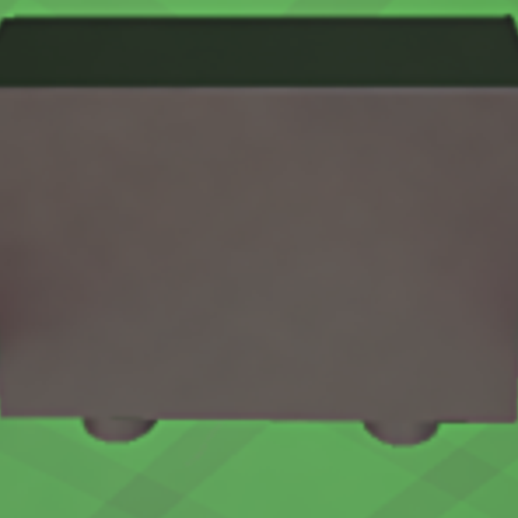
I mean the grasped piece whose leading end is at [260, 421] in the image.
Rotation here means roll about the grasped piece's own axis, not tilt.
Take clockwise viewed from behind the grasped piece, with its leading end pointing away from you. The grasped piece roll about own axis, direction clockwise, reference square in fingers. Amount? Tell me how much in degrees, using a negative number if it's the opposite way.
3
